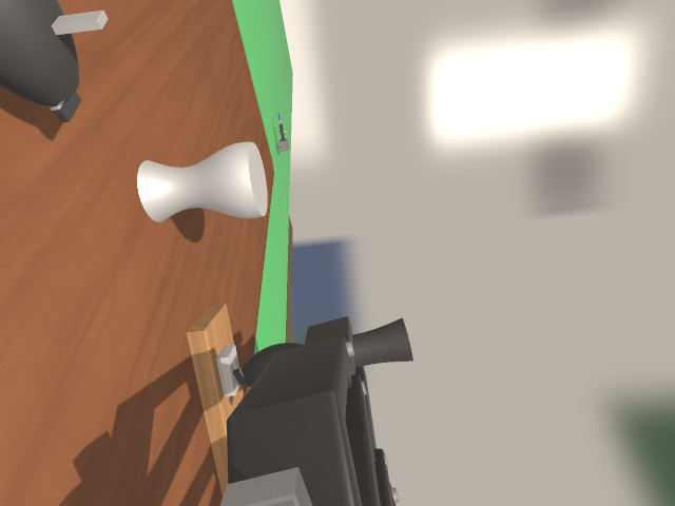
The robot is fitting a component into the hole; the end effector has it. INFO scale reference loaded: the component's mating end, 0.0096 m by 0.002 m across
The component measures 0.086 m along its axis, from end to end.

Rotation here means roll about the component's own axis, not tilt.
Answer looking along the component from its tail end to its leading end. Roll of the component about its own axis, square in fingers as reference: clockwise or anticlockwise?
anticlockwise
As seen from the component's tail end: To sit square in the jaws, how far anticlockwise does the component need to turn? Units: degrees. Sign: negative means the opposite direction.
-21
